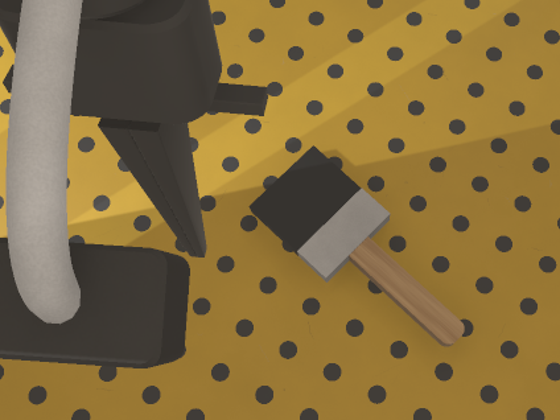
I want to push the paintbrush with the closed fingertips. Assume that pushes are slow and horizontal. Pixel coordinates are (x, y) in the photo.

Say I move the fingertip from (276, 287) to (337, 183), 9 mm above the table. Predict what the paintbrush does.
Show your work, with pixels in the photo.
In the photo, it goes mostly up.
The center of mass is at (348, 239).
The push's line passes left of the center of mass.
Pushing up, left of the center of mass, turns it clockwise.
Answer: It slides, and turns clockwise by about 35° (seen from above).
